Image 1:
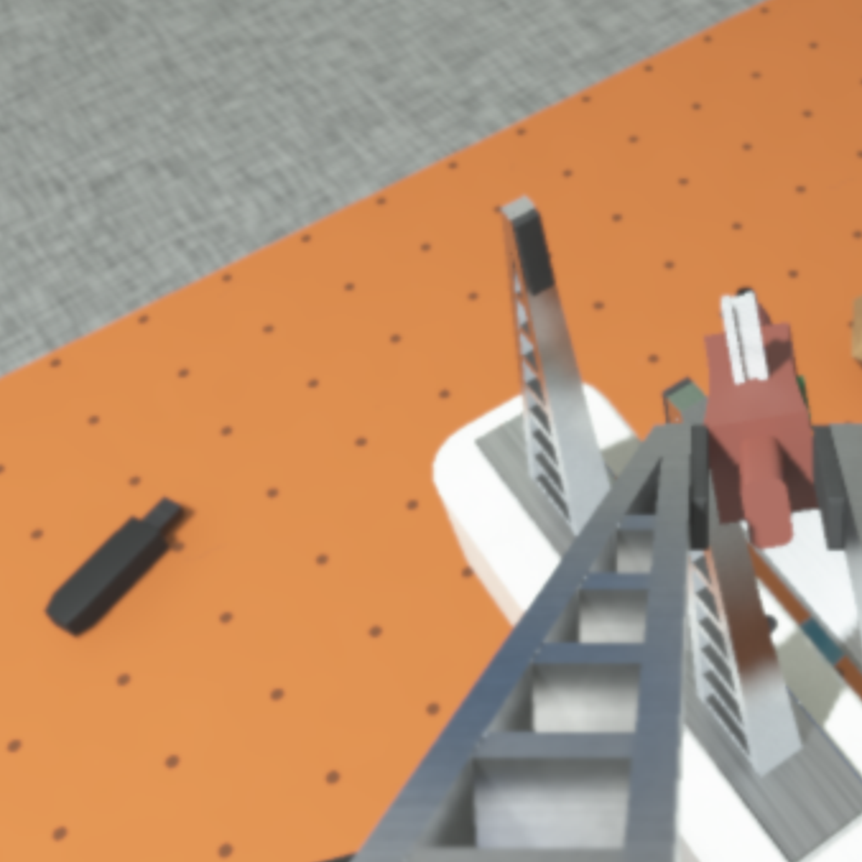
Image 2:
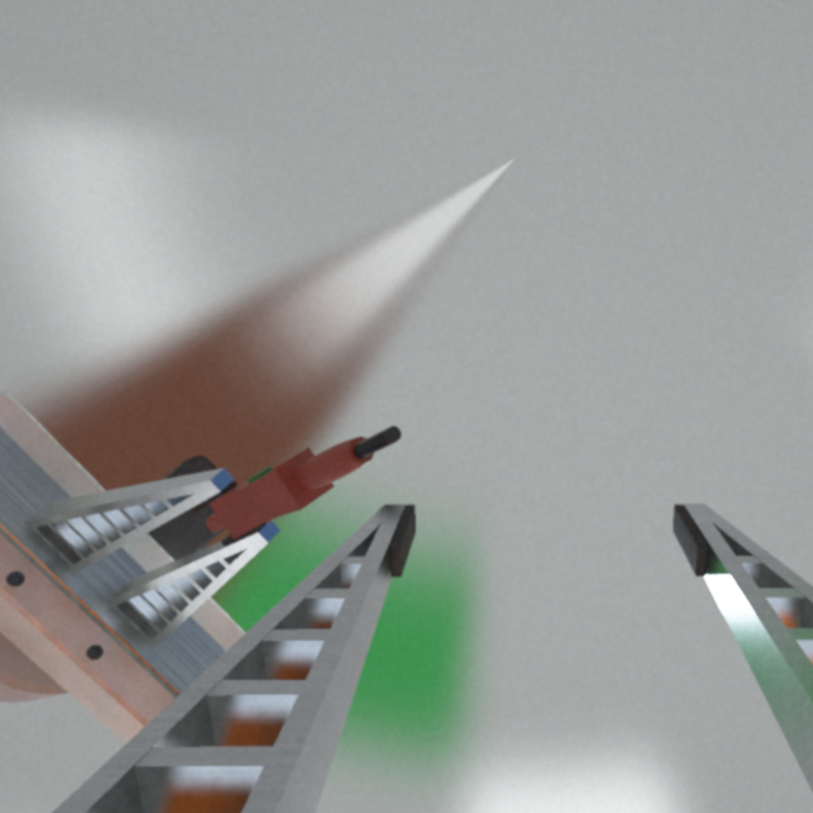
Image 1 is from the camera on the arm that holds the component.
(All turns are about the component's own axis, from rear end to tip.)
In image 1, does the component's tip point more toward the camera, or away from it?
away
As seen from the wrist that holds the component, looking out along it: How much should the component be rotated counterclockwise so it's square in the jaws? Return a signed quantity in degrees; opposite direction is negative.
-9.6
